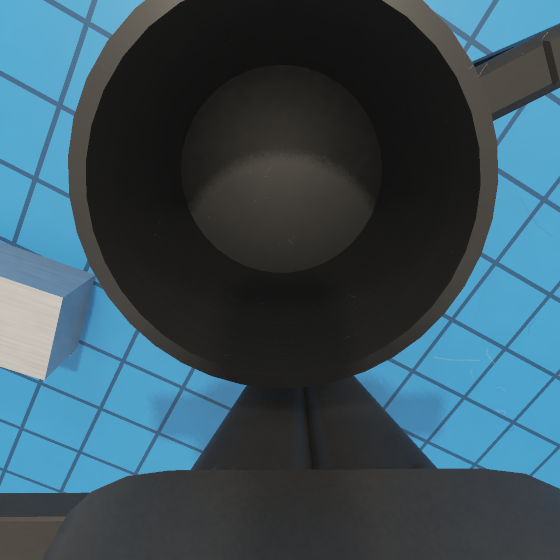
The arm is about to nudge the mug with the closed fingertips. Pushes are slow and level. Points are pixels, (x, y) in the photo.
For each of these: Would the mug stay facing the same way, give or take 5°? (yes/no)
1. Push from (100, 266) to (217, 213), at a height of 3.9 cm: yes
